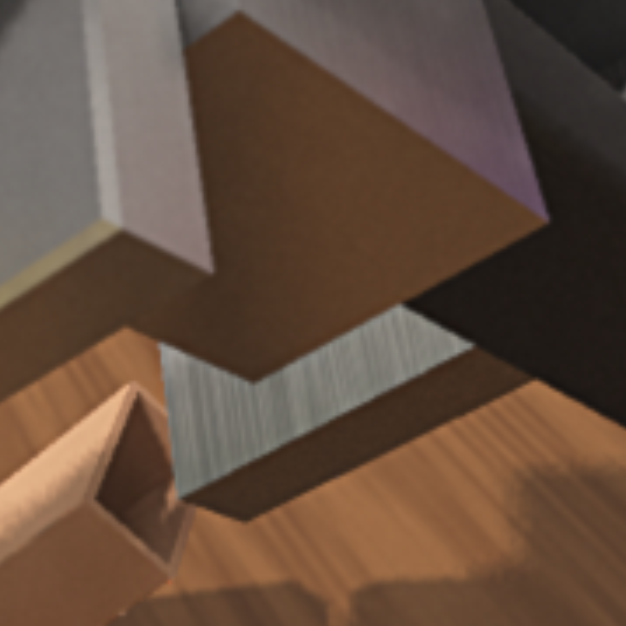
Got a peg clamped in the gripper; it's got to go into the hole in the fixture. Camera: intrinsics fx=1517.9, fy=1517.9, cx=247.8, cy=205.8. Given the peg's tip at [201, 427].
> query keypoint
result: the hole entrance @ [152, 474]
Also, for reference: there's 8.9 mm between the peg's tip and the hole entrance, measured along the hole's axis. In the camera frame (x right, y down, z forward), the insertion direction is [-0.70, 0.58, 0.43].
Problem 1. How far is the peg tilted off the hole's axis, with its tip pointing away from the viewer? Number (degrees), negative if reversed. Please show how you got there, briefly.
Tip at [201, 427]
20 mm back along its center line: [338, 352]
If it were straight, that would be at [329, 330]
The difference has a component of 4.3 px toward the viewer
At about 4.1 px/mm, that's 4.3 / 4.1 = 1.0 mm
Its back end leans asin(1.0 / 20) = 3° that way, so its tip points away from the viewer
So: +3

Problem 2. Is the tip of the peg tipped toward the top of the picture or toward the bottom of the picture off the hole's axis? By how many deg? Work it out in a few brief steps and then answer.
Tip at [201, 427]
20 mm back along its center line: [338, 352]
If it were straight, that would be at [329, 330]
The difference has a component of 22.9 px toward the bottom of the picture
At about 9.48 px/mm, that's 22.9 / 9.48 = 2.4 mm
Its back end leans asin(2.4 / 20) = 7° that way, so its tip points toward the top of the picture
So: 7° up

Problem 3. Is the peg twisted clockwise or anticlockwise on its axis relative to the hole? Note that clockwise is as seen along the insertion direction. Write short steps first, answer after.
Across its tip, its midline runs from [191, 349] to [211, 511]
Matched to the hole, that would run from [223, 373] to [176, 487]
So it's rolled about 31° anticlockwise
So: anticlockwise

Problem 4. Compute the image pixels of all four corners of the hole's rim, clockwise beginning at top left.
[137, 390], [204, 452], [168, 565], [93, 499]

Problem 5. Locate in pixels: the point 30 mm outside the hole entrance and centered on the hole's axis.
[342, 332]

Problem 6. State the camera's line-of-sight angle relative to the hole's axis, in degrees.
56

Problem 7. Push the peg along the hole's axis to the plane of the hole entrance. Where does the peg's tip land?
[147, 467]
